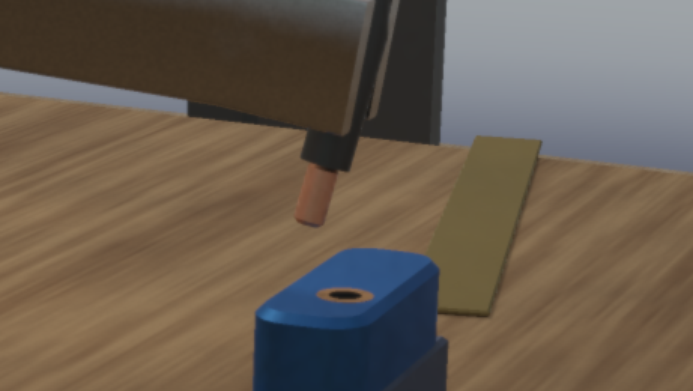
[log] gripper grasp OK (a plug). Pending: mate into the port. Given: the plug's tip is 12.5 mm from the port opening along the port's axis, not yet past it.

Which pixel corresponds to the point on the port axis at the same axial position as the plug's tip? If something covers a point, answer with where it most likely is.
x=348, y=226
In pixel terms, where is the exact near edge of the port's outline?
x=345, y=299
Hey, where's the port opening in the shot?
x=345, y=295
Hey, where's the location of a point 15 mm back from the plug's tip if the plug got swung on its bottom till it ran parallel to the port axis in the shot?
x=310, y=140
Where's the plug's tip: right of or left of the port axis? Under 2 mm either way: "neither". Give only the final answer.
Left
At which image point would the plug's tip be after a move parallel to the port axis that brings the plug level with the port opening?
x=304, y=293
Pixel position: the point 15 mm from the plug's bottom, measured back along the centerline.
x=331, y=142
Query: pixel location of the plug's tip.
x=307, y=224
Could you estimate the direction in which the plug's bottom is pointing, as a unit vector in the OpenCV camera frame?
[-0.29, 0.95, 0.10]
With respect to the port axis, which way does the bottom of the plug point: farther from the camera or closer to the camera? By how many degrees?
Closer, 6.2°
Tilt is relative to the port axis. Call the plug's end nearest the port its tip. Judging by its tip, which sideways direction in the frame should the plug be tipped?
Right
